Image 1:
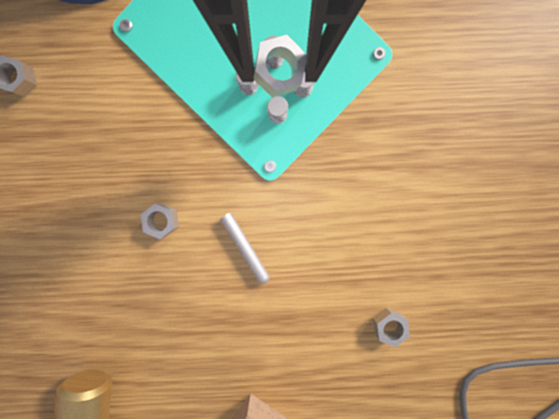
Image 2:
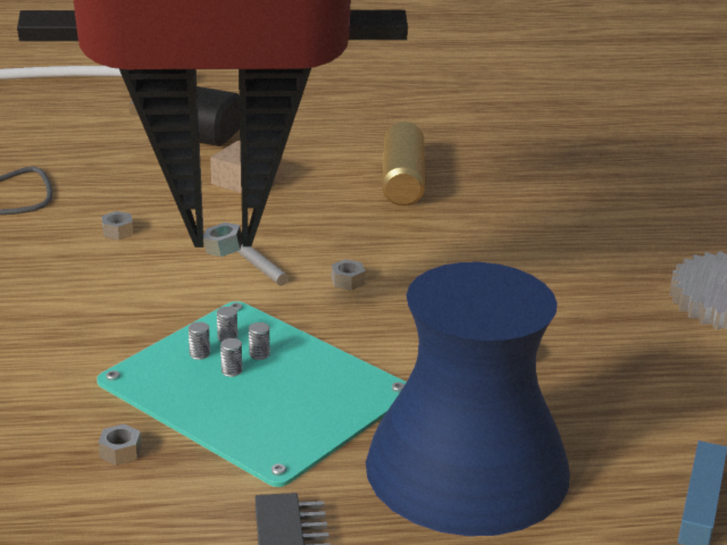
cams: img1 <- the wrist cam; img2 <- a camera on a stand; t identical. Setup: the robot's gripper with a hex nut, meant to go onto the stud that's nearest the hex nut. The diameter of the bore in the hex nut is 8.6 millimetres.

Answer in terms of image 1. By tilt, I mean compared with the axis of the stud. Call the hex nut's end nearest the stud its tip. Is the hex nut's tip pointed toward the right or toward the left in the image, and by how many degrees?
Toward the left, 11°
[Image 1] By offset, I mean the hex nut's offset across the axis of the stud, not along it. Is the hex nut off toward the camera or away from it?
away
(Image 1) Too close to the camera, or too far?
Too far.
